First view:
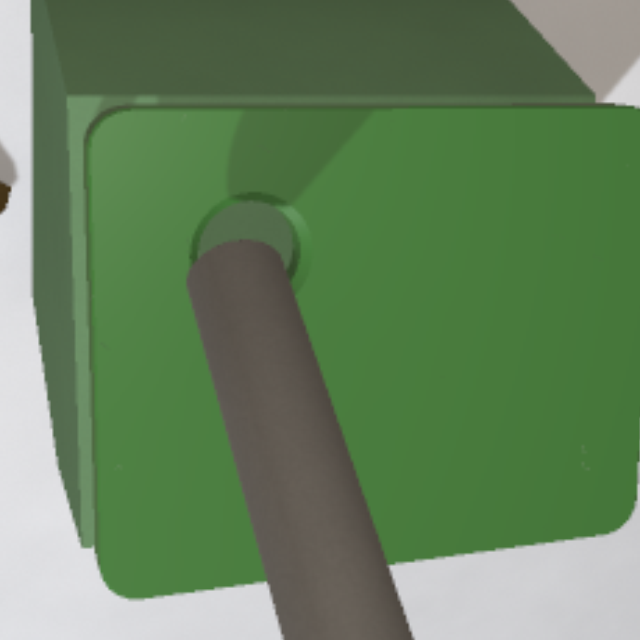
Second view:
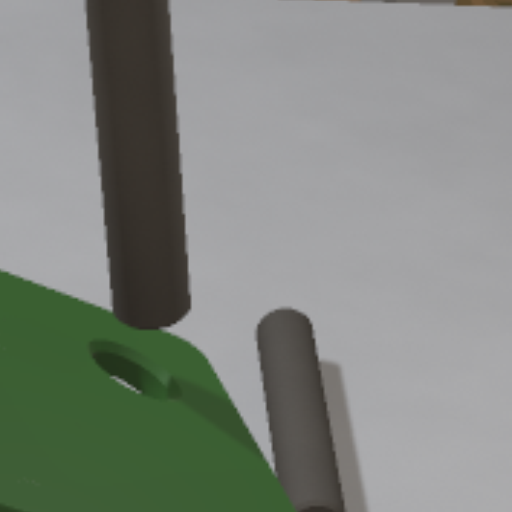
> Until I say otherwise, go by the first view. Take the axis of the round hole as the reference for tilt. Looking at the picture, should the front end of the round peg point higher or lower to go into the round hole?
lower
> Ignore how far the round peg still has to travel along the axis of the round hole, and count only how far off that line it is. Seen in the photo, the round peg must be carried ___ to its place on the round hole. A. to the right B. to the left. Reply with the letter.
A
